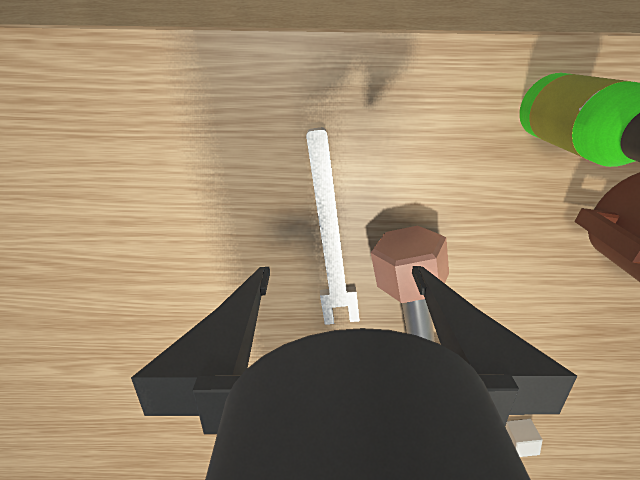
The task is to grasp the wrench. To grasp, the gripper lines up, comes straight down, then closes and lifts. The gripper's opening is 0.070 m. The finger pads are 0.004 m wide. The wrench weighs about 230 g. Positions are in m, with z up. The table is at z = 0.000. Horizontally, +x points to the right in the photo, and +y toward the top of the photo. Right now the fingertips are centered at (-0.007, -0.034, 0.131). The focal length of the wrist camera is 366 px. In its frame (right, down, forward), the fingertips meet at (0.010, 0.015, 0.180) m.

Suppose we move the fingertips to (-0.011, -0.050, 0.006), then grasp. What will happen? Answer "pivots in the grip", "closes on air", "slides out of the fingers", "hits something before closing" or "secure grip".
secure grip
